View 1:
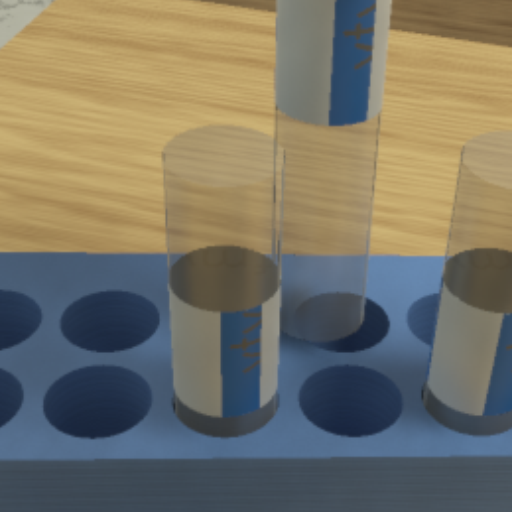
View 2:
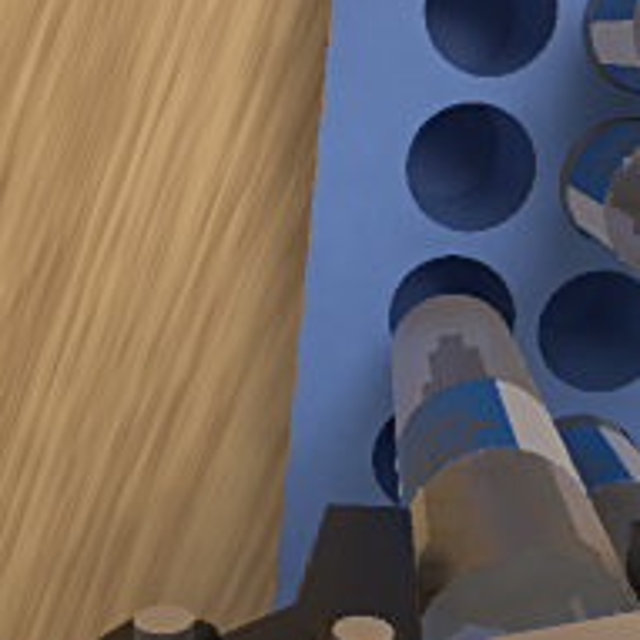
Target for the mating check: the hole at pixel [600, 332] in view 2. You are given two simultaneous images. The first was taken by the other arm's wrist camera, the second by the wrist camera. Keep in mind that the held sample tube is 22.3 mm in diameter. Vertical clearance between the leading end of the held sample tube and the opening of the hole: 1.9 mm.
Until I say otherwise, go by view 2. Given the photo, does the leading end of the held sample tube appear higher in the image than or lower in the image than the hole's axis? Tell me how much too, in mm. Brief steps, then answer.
Tip at (451, 352), hole at (600, 332)
Gap along the axis ≈ 1.9 mm
Pushed straight in, it lands at (450, 349)
Its miss has a component of 17.8 px down in the image
Scale that way ≈ 5.26 px/mm
Offset = 17.8 / 5.26 = 3.4 mm
=> 3.4 mm lower

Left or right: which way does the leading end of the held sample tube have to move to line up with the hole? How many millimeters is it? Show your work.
Tip at (451, 352), hole at (600, 332)
Gap along the axis ≈ 1.9 mm
Pushed straight in, it lands at (450, 349)
Its miss has a component of 149.6 px left
Scale that way ≈ 5.43 px/mm
Offset = 149.6 / 5.43 = 27.6 mm
=> 27.6 mm right

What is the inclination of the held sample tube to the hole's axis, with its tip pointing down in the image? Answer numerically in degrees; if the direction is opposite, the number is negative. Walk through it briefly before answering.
Tip at (451, 352)
50 mm back along its center line: (475, 442)
If it were straight, that would be at (487, 442)
The difference has a component of 0.6 px down in the image
At about 6.69 px/mm, that's 0.6 / 6.69 = 0.1 mm
Its tail end leans asin(0.1 / 50) = 0° that way
=> 0

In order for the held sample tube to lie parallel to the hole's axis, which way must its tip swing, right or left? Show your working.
Tip at (451, 352)
50 mm back along its center line: (475, 442)
If it were straight, that would be at (487, 442)
The difference has a component of 12.0 px left
At about 7.04 px/mm, that's 12.0 / 7.04 = 1.7 mm
Its tail end leans asin(1.7 / 50) = 2° that way, so its tip points right
=> left

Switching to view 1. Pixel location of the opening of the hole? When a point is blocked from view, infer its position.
(350, 399)

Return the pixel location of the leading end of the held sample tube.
(317, 316)

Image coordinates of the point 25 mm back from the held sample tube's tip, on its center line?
(321, 227)

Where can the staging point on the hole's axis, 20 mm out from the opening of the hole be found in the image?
(357, 329)

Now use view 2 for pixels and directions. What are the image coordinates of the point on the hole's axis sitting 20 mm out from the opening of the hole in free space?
(627, 360)

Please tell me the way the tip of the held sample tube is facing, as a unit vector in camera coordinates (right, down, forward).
[0.04, -0.23, 0.97]

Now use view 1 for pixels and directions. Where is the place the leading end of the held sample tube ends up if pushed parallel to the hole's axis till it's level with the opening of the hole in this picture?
(316, 322)

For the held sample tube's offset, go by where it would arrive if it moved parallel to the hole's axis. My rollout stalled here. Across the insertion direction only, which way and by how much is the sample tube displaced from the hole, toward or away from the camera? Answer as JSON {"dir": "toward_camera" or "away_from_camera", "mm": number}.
{"dir": "away_from_camera", "mm": 26.1}

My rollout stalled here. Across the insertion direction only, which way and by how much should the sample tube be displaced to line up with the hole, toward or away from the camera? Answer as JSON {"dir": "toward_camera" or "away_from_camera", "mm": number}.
{"dir": "toward_camera", "mm": 26.1}

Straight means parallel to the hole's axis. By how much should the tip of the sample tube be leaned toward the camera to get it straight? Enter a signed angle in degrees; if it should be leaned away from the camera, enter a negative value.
-2°

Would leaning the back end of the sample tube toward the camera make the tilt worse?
No
